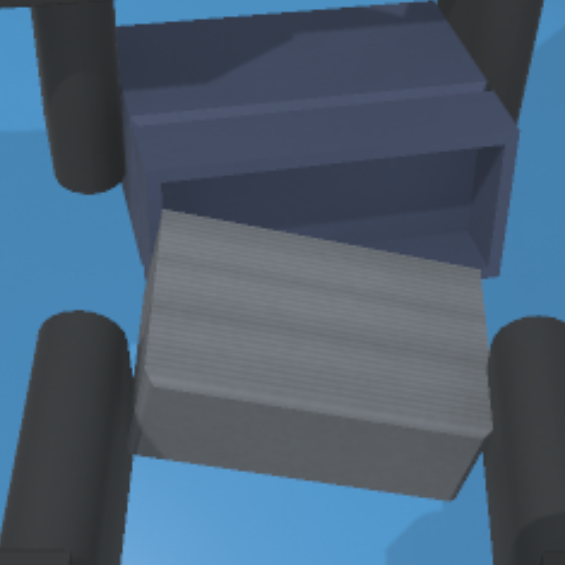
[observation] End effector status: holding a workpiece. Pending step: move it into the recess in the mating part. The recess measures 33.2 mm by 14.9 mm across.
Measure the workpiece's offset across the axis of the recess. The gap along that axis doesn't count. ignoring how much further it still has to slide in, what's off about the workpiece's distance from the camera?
it's too close

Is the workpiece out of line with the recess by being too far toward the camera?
Yes

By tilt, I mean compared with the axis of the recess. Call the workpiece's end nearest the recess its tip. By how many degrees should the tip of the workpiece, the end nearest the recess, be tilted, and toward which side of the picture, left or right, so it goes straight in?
15.6° to the left

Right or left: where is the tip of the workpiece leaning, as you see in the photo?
right

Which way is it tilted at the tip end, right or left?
right

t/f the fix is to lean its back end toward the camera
true

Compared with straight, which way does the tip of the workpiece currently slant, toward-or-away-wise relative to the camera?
Toward the camera

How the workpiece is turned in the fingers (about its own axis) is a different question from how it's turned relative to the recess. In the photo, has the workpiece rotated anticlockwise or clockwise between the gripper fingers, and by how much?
It has rotated 13.6° clockwise between the fingers.

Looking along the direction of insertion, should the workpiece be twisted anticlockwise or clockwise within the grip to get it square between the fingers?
anticlockwise

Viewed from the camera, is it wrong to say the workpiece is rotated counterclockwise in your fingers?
Yes

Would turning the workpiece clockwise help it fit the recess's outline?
No.

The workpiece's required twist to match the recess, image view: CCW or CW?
CCW

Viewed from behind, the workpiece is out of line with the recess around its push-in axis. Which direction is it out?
Clockwise

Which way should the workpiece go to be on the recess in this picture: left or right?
right
